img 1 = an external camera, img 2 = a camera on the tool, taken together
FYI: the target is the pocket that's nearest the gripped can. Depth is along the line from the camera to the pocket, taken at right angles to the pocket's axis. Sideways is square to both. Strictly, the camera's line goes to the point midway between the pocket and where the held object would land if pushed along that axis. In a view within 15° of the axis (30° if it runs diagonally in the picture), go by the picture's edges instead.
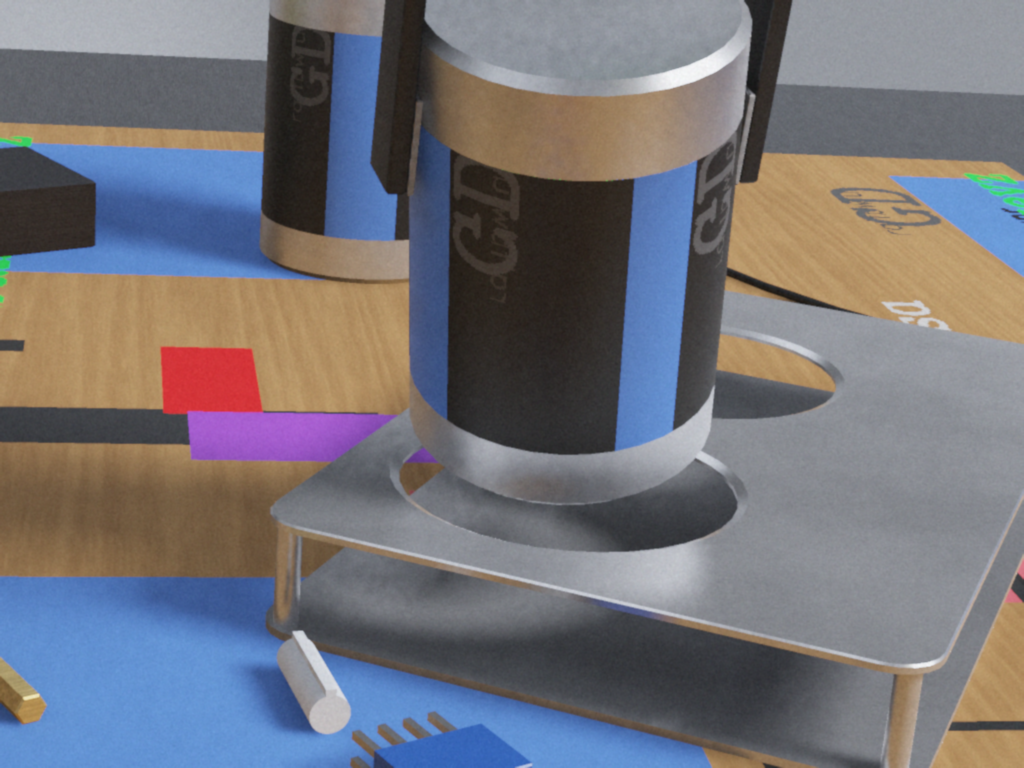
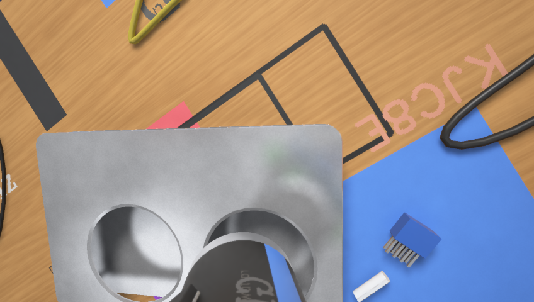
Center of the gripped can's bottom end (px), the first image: [559, 415]
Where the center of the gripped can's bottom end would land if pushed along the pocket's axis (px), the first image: [555, 462]
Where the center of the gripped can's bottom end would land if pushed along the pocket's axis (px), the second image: [245, 272]
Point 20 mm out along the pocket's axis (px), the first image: [577, 387]
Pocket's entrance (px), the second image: [257, 264]
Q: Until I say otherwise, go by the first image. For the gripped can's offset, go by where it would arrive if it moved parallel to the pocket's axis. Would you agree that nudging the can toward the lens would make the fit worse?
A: No
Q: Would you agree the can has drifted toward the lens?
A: No
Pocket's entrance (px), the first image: [568, 479]
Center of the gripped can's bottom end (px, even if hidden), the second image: [241, 282]
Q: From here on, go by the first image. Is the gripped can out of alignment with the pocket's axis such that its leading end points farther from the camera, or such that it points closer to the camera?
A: Farther
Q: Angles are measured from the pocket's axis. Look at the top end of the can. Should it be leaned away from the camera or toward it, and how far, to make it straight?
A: Away from the camera, 17 degrees
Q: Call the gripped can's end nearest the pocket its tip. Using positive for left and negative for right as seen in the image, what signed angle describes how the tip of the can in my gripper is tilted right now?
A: -2°
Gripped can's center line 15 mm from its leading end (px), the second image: [241, 297]
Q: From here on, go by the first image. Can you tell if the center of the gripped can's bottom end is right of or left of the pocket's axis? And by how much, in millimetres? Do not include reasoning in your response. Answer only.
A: Left, 3.1 mm
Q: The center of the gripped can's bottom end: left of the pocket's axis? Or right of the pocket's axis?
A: Left
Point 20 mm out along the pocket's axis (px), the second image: [249, 284]
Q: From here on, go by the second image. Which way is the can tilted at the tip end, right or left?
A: Left
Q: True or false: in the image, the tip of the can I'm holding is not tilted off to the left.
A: False
